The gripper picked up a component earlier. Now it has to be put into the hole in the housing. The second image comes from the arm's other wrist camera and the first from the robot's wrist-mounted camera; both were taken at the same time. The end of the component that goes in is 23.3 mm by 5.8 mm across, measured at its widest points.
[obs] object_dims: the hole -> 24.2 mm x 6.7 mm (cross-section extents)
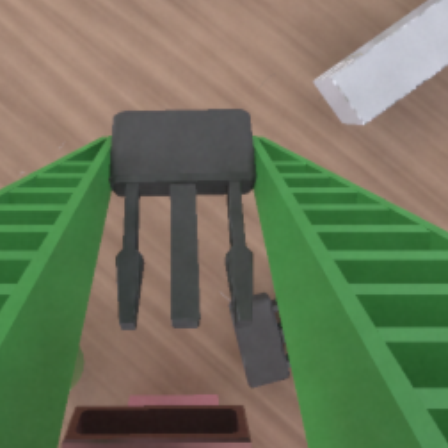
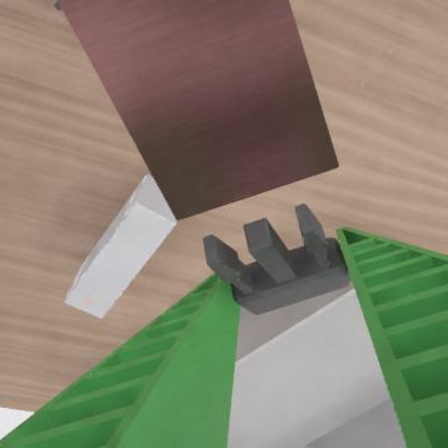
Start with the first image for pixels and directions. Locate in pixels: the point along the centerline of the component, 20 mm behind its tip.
[183, 203]

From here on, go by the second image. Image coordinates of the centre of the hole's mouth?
[256, 181]

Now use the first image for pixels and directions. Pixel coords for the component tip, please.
[185, 325]

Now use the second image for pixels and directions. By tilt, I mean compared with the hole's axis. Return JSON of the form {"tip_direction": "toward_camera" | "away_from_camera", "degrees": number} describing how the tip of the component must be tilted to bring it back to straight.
{"tip_direction": "away_from_camera", "degrees": 30}

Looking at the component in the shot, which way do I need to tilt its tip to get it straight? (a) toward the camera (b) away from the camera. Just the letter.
b

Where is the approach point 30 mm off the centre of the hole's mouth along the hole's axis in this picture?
[308, 305]

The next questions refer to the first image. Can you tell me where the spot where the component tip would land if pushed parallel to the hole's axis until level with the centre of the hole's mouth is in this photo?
[186, 408]

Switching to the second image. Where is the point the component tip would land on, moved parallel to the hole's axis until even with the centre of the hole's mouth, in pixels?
[232, 179]

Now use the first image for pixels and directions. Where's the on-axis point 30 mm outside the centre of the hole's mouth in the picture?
[157, 215]

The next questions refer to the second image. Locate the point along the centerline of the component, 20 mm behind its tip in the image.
[282, 265]

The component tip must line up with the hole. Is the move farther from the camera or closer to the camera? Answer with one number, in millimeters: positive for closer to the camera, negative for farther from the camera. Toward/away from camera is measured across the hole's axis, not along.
+4.1

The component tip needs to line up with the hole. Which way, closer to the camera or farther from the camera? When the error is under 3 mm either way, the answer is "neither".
Closer

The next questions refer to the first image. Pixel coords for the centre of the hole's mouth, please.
[158, 421]

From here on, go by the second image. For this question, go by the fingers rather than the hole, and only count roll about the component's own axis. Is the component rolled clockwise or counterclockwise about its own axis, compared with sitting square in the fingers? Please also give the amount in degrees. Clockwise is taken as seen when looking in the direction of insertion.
0 degrees

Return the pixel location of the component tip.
[256, 233]
